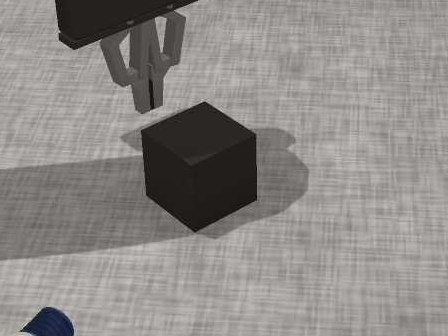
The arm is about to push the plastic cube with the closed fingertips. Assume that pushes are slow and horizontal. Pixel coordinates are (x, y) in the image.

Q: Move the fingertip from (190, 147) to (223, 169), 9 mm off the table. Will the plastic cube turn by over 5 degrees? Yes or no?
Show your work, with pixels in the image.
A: In the image, it goes mostly right.
The center of mass is at (199, 165). Projected to the push's height, it's at (200, 188).
The push's line passes above the center of mass.
Pushing right, above the center of mass, turns it clockwise.
Answer: Yes
